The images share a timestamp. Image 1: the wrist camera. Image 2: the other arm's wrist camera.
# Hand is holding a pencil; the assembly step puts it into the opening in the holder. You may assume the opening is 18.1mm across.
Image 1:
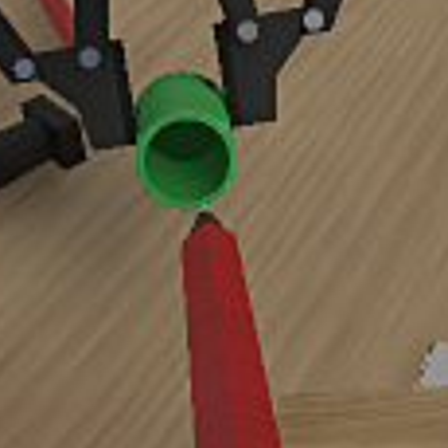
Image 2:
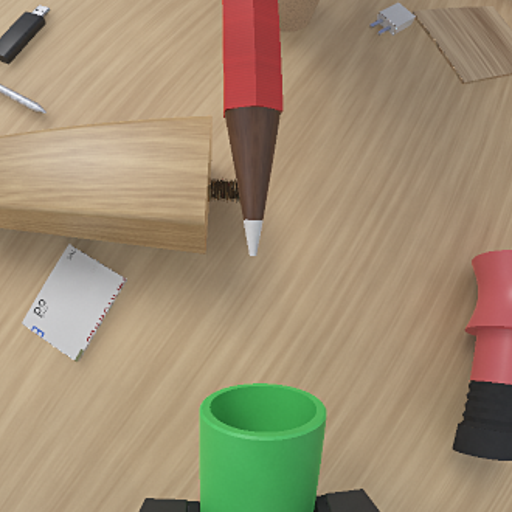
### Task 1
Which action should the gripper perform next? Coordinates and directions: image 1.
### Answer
It's lined up and straight, so guide it straight in.
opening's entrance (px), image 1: (186, 161)
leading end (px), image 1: (204, 207)
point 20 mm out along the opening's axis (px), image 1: (190, 190)
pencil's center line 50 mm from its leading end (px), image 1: (220, 321)
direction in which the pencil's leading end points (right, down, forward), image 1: [-0.02, -0.23, 0.97]
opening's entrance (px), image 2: (263, 406)
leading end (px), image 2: (253, 256)
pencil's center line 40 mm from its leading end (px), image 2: (250, 22)
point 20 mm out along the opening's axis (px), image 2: (267, 290)
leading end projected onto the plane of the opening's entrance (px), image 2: (249, 401)
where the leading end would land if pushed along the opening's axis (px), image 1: (198, 169)
